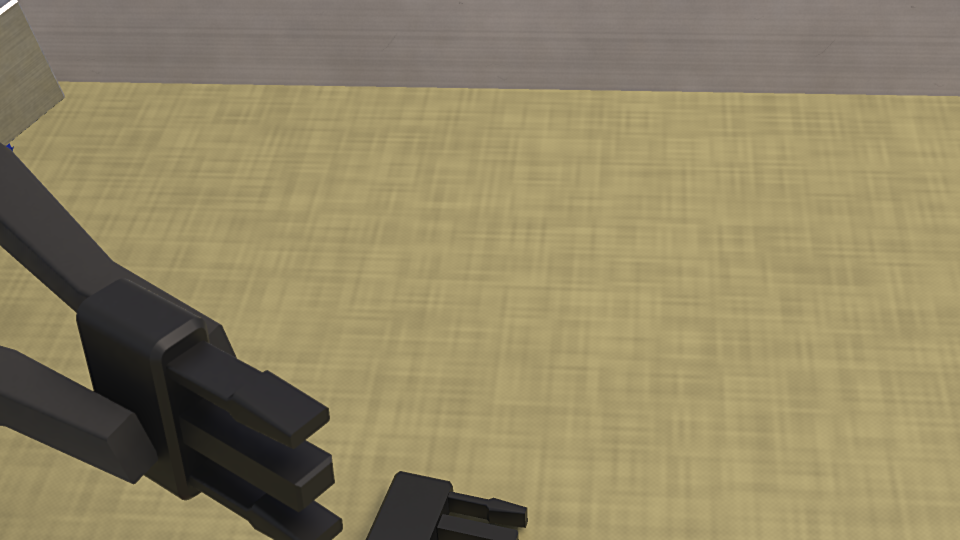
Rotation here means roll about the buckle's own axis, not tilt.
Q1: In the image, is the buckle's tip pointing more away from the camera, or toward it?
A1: Toward

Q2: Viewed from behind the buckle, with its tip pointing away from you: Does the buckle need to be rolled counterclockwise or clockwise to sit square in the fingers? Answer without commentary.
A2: Clockwise
